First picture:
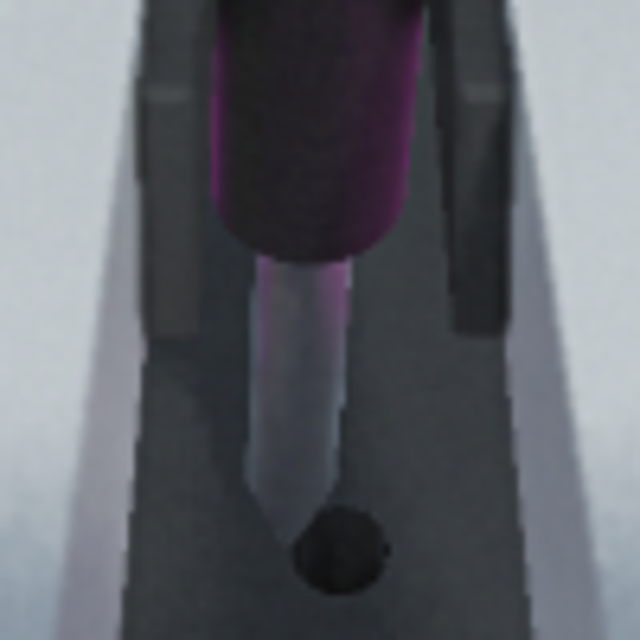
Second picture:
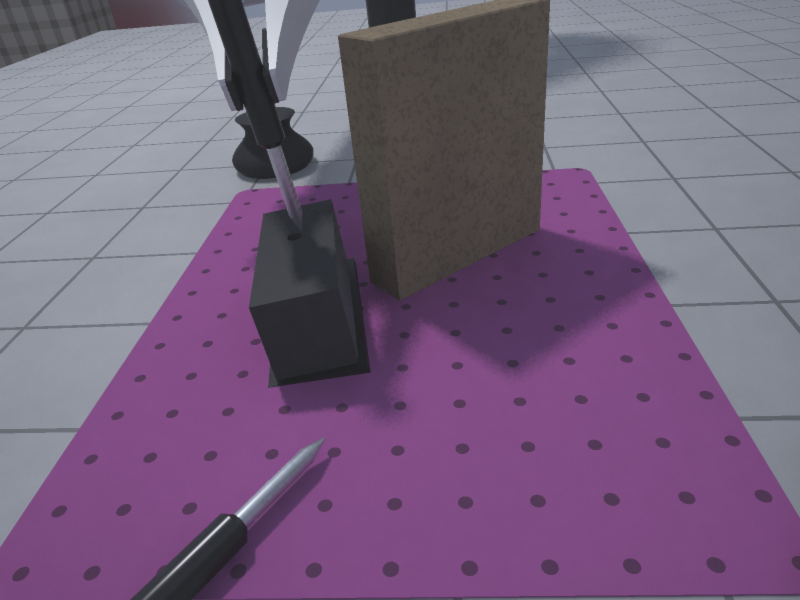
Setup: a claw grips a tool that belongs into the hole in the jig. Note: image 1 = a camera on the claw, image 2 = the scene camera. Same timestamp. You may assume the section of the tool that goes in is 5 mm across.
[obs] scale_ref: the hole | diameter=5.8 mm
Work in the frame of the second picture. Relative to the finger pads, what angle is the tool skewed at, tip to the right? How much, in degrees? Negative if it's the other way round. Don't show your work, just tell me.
+2
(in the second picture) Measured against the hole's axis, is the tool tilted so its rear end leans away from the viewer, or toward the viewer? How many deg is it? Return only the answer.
Away, 3 degrees
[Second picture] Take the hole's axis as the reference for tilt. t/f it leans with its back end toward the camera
false
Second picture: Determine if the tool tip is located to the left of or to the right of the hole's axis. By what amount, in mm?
Right, 3 mm
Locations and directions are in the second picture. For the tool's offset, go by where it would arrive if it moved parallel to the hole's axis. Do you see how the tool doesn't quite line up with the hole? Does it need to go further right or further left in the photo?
It needs to go further left.
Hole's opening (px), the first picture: (339, 550)
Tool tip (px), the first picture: (286, 542)
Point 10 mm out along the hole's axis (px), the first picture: (340, 453)
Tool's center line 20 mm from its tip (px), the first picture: (298, 351)
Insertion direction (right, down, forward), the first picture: [-0.01, 0.77, 0.63]
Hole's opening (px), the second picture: (294, 236)
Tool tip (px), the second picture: (301, 231)
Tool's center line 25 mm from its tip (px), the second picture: (280, 168)
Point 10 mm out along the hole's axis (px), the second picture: (287, 212)
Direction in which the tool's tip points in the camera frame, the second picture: [0.21, 0.83, 0.51]
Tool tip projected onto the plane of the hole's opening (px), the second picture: (302, 234)
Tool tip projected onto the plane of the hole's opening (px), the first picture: (287, 554)
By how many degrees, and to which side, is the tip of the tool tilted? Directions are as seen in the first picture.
2° to the left
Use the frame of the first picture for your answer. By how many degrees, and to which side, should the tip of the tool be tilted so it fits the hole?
2° to the right
